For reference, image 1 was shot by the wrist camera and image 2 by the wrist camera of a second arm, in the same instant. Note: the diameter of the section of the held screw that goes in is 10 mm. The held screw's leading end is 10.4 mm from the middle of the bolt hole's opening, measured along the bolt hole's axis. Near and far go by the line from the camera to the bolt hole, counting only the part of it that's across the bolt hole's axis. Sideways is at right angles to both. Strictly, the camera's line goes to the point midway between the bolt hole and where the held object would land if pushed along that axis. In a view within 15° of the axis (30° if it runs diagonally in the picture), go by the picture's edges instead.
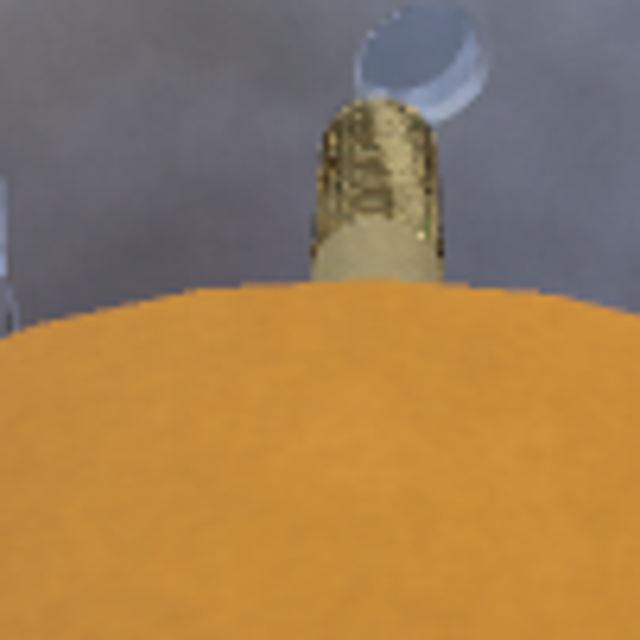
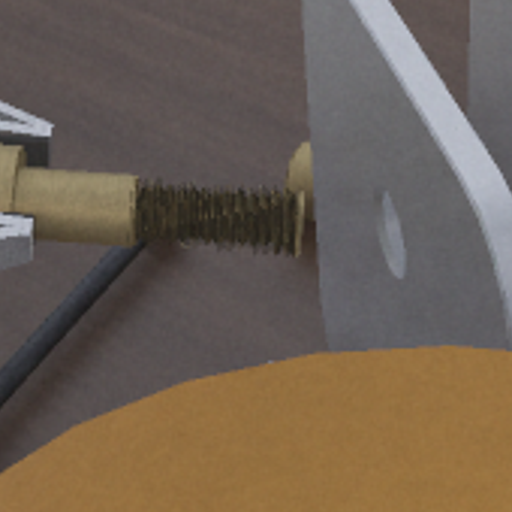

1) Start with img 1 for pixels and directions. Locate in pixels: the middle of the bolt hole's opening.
(423, 65)
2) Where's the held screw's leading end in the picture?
(378, 147)
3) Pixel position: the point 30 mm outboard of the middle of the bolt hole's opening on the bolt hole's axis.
(536, 260)
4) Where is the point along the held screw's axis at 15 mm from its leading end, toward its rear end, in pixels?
(377, 227)
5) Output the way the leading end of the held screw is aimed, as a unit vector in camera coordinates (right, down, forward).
[0.03, -0.43, 0.90]
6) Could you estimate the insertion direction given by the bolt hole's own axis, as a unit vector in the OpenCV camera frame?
[-0.25, -0.55, 0.80]
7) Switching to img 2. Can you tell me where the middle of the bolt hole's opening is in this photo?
(389, 231)
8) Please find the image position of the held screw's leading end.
(300, 222)
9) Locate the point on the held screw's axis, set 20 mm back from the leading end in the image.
(154, 212)
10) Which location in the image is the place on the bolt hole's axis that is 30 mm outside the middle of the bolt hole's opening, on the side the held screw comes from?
(172, 285)
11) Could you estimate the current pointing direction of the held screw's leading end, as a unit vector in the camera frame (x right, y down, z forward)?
[0.99, 0.07, 0.15]
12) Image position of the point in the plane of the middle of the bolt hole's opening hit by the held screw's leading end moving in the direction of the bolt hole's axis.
(372, 205)
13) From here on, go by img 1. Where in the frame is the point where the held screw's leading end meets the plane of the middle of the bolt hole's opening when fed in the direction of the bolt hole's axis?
(346, 84)
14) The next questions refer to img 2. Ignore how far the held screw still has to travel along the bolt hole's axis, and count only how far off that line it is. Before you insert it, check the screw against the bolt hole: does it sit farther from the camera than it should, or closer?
Farther
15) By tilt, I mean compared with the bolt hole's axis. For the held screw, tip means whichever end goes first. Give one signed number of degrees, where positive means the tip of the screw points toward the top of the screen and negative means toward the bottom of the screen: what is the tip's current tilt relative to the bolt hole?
-17.8
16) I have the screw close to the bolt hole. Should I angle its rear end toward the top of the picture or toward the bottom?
Bottom
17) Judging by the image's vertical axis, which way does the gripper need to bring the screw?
Down
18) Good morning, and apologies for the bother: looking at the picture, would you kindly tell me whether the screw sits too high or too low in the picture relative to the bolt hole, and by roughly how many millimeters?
Too high, by 4.0 mm
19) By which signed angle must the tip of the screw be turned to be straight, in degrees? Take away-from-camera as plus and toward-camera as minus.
+6.0°
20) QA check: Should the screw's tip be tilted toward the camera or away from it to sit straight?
The tip should be tilted 6.0° away from the camera.
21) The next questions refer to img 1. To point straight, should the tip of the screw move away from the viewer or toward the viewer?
toward
